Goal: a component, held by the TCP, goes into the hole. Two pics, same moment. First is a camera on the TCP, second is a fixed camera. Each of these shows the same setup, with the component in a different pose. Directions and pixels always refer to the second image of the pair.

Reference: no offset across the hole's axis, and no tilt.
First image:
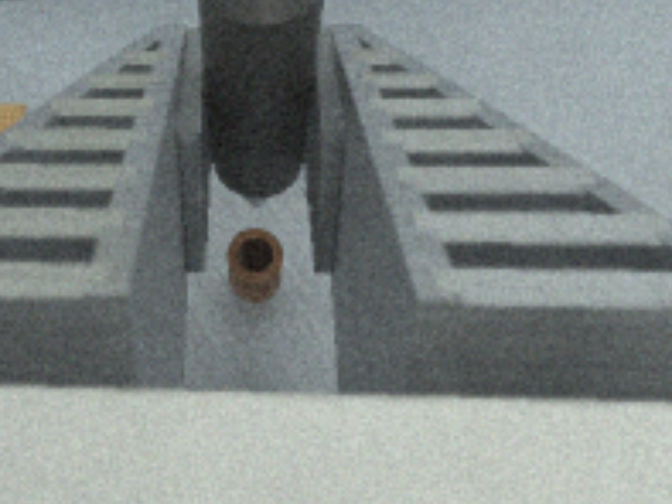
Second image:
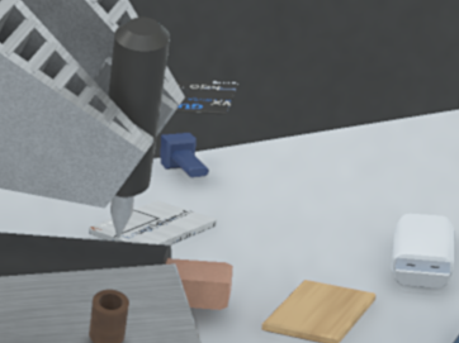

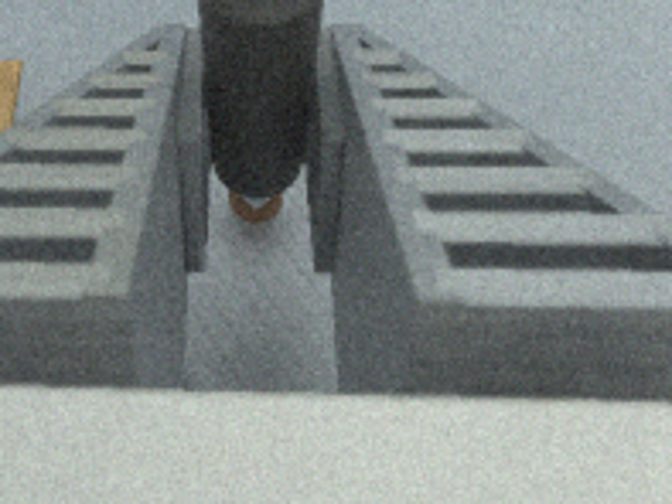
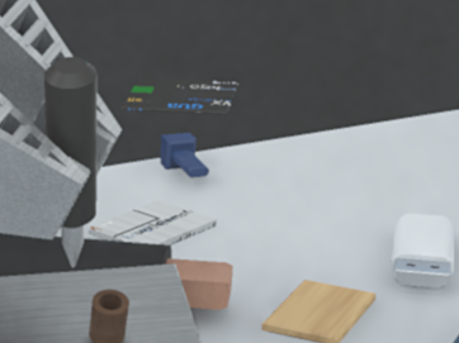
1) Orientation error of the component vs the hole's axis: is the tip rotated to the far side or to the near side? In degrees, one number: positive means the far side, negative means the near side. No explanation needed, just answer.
-1.3
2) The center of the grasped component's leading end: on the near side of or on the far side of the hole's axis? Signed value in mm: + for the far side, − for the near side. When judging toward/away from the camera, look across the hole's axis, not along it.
3

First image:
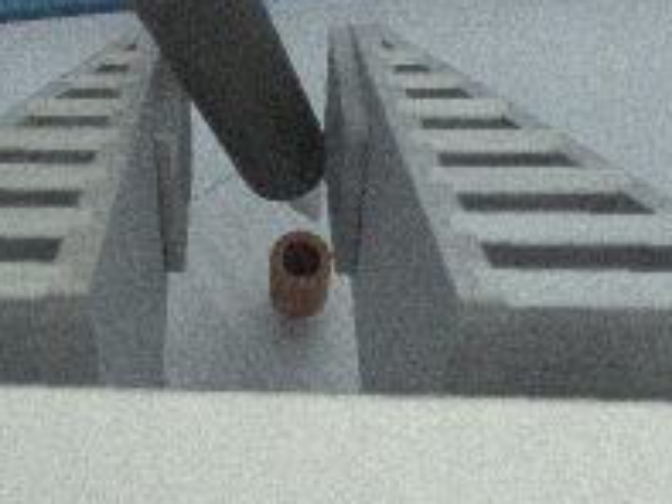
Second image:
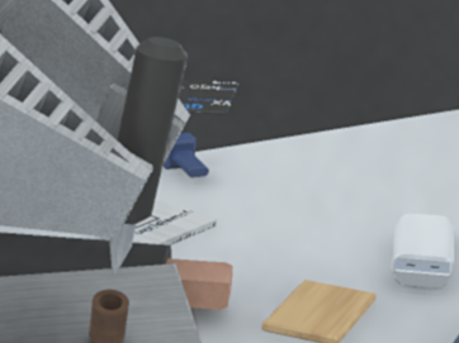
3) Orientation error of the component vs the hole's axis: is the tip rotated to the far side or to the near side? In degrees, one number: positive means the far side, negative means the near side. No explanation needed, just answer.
-16.8
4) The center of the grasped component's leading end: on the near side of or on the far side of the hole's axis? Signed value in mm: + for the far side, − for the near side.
-2

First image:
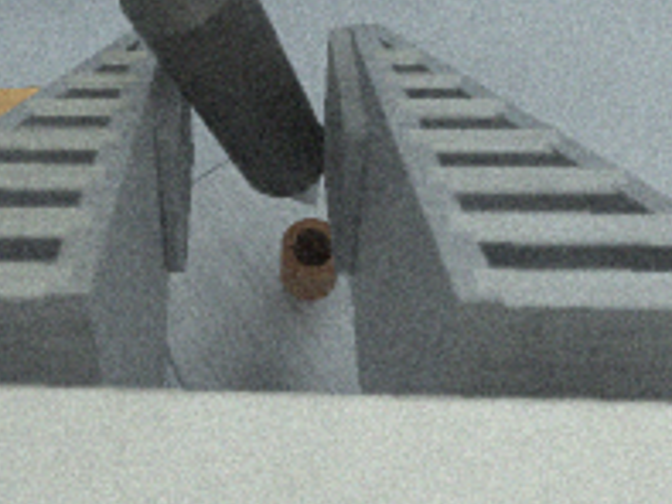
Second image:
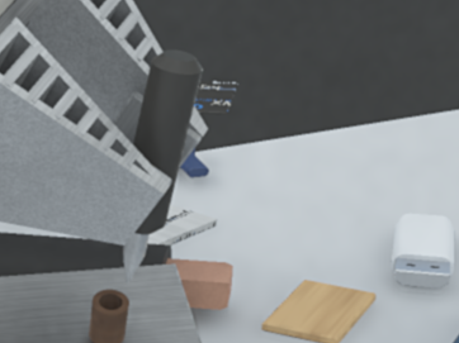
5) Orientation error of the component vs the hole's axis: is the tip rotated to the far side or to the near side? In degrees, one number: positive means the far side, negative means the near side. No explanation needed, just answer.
-15.5
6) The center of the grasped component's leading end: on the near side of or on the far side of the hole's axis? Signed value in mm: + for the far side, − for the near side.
-1

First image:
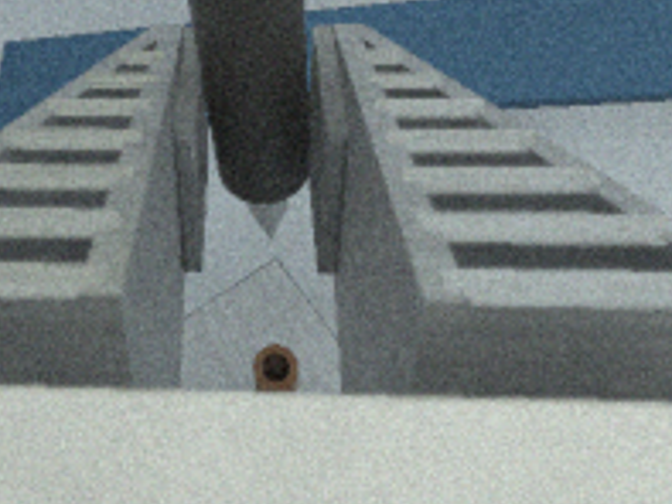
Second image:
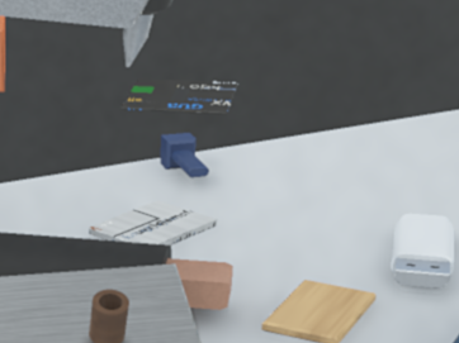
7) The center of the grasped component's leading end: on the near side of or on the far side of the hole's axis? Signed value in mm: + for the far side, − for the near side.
1

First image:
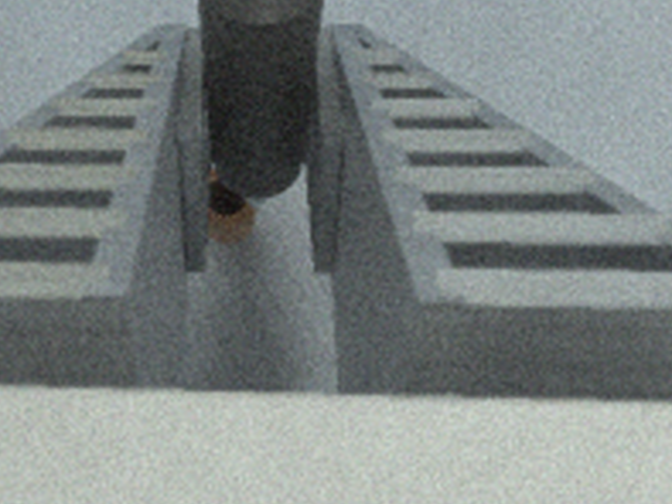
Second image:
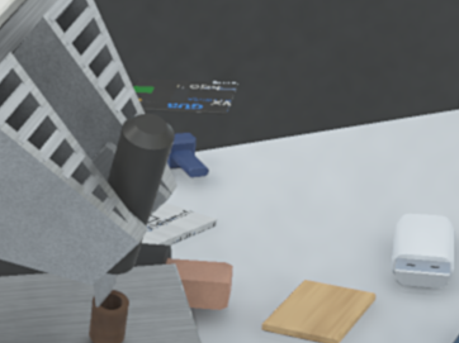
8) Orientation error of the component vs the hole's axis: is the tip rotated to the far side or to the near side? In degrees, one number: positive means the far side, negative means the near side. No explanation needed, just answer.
2.0
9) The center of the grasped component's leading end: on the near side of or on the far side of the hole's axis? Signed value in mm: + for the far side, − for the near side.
-3
